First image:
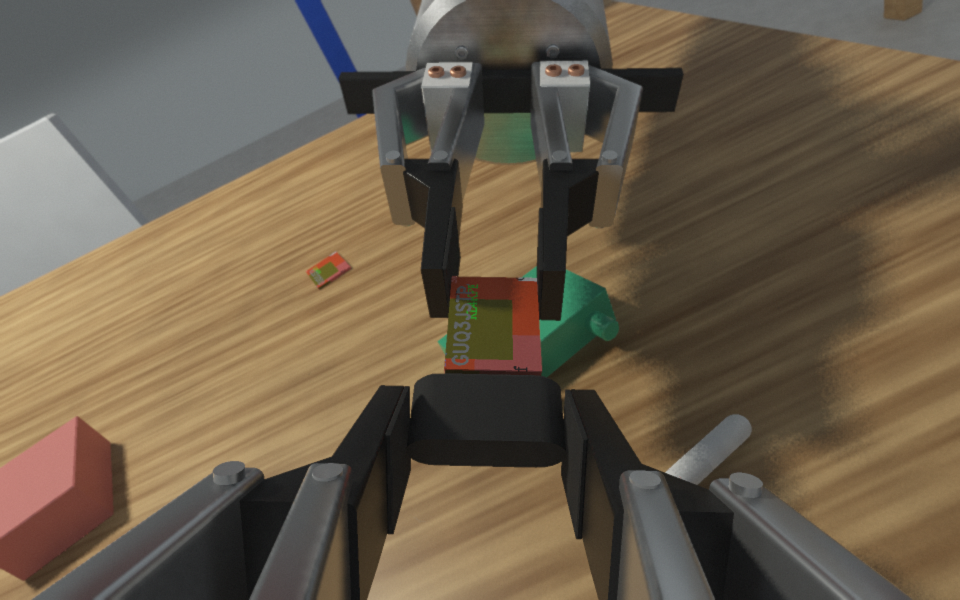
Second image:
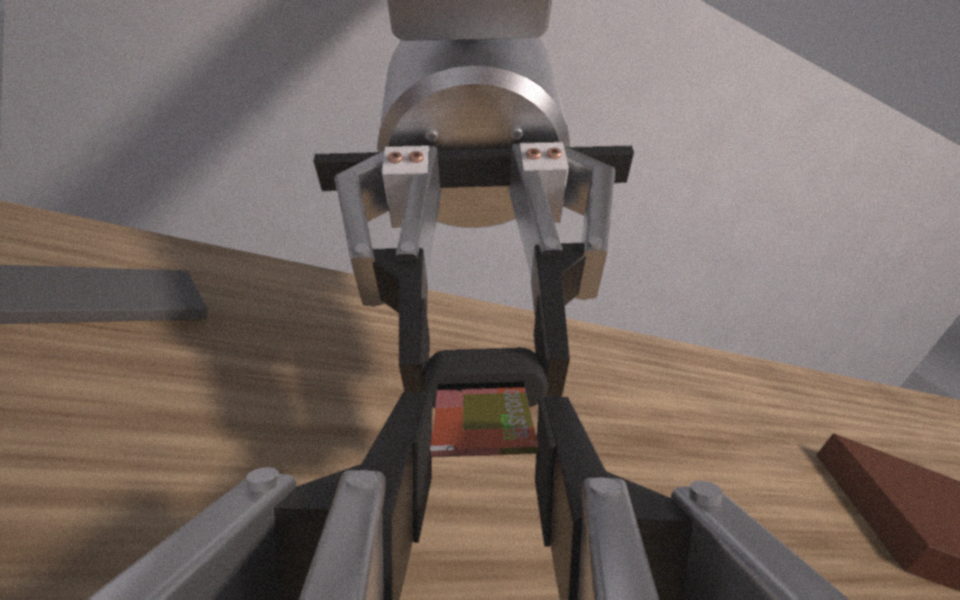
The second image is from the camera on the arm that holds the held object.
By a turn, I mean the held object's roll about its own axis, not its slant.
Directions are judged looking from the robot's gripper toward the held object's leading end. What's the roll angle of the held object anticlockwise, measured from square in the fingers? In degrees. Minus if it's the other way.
2.7
